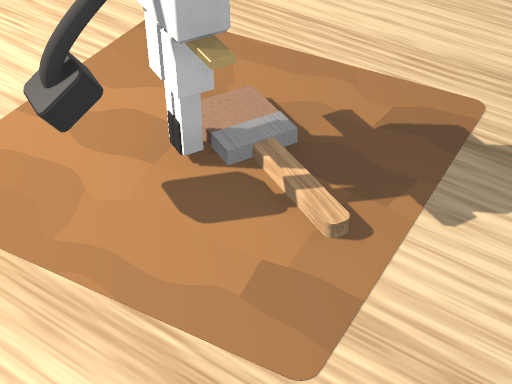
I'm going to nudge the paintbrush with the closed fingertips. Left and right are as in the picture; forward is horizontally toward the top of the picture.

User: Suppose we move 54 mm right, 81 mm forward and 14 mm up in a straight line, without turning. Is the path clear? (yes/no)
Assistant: no
